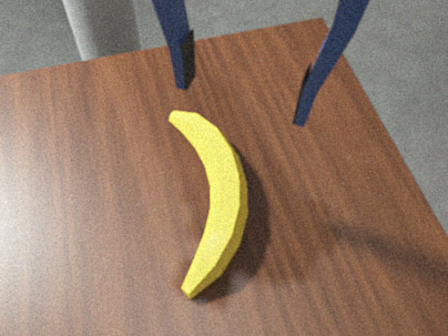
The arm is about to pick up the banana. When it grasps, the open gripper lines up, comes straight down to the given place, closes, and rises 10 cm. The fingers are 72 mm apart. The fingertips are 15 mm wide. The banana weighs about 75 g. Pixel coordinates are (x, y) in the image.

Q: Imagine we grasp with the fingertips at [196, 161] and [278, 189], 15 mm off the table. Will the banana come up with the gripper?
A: No.
